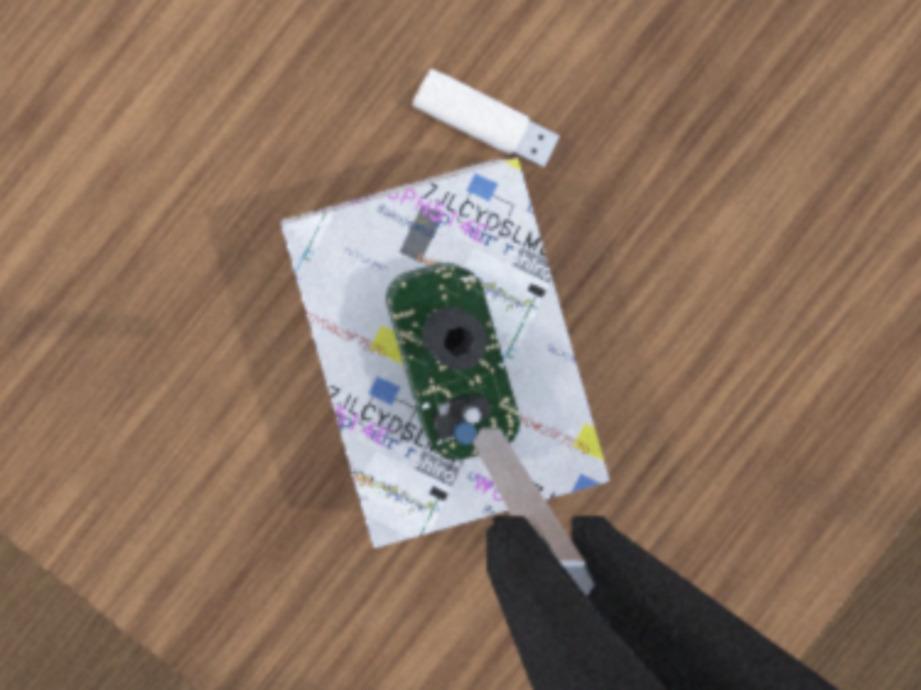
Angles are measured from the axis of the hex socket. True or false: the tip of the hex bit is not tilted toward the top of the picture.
False
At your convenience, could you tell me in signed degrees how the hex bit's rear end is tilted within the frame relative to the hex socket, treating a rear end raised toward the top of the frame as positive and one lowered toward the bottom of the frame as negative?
-4°
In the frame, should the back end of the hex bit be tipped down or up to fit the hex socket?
up
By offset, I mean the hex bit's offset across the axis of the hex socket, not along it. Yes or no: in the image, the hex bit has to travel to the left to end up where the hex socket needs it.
No
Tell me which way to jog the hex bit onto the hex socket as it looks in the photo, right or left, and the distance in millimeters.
Right, 3 millimeters
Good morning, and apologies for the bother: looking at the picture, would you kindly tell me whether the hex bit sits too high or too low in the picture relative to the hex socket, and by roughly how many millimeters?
Too low, by 15 mm
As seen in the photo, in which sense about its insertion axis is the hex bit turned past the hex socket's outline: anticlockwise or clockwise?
clockwise
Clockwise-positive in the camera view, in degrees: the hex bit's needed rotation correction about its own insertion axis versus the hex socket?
-16°
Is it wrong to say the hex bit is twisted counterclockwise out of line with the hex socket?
Yes
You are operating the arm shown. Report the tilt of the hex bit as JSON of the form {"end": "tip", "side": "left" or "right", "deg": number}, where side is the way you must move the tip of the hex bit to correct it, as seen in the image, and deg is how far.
{"end": "tip", "side": "left", "deg": 3}
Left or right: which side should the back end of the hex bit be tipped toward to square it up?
Right
